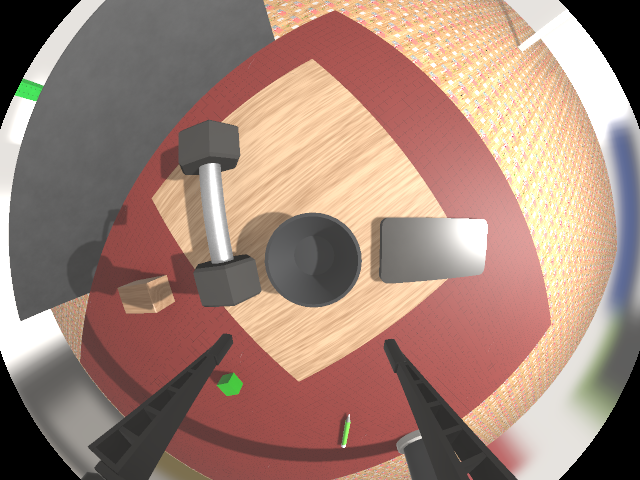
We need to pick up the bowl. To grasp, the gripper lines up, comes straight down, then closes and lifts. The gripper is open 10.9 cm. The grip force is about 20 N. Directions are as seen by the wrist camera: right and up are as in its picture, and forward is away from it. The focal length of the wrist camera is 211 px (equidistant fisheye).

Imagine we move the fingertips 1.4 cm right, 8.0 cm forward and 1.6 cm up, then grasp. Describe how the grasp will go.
A finger catches its edge, and pushes it aside.

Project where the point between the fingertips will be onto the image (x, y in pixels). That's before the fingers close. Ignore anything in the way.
(324, 294)
